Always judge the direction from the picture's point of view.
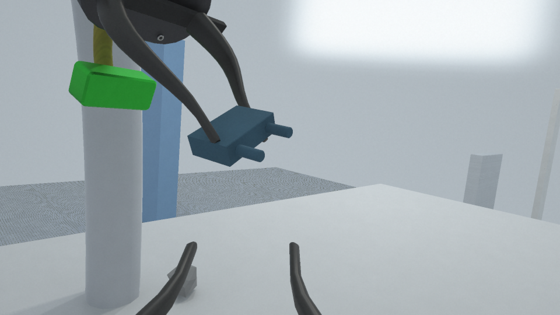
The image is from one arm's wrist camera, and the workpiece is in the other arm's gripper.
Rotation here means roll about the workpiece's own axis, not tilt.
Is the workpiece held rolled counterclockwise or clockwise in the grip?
counterclockwise

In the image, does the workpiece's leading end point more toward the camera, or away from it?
toward

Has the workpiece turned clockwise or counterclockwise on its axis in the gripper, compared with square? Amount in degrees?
27° counterclockwise
